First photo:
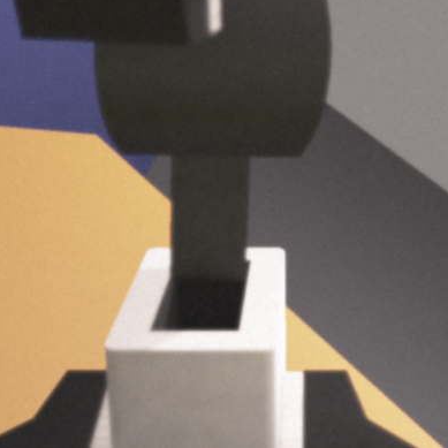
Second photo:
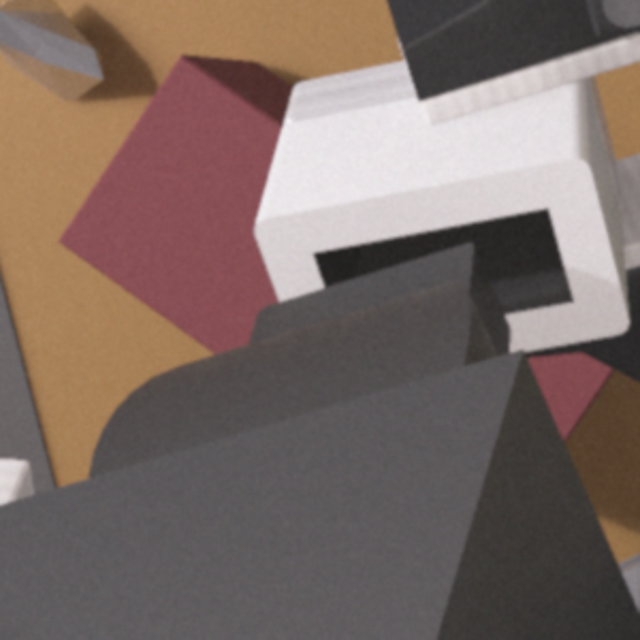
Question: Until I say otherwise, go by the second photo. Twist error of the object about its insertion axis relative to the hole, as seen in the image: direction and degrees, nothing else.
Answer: counterclockwise 7°

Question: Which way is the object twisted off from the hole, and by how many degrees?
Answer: Counterclockwise, 7°

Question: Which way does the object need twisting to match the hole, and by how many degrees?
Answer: Clockwise, 7°

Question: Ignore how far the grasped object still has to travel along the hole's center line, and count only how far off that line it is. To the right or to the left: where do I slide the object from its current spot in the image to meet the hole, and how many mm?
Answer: To the right, 4.3 mm

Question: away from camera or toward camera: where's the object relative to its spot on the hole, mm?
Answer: away from camera, 1.9 mm

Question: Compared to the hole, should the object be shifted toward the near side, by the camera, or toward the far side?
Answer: Toward the near side, 1.9 mm.

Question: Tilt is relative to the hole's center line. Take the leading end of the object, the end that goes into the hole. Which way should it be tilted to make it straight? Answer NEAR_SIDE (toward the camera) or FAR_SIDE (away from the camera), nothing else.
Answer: NEAR_SIDE

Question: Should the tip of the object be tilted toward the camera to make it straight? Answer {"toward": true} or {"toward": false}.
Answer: {"toward": true}

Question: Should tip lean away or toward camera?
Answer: toward
